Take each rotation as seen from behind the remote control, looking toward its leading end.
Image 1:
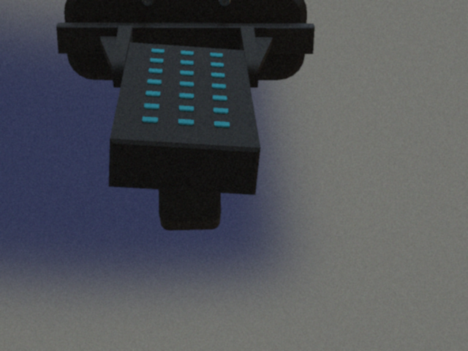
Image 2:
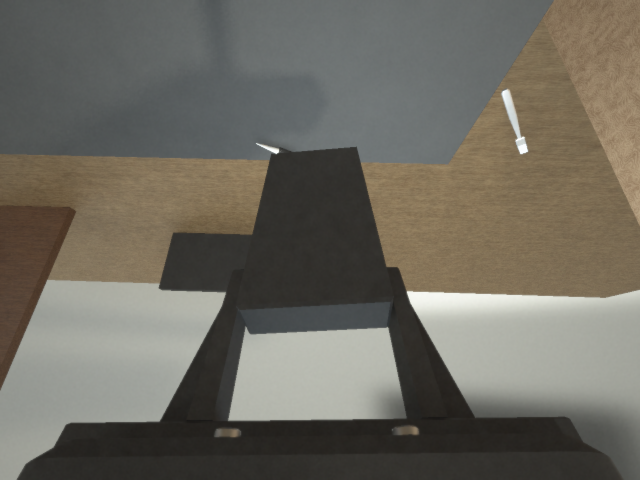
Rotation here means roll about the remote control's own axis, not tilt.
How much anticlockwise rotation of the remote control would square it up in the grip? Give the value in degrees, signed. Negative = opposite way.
-4.0
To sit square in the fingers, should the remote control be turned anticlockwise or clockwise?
Clockwise
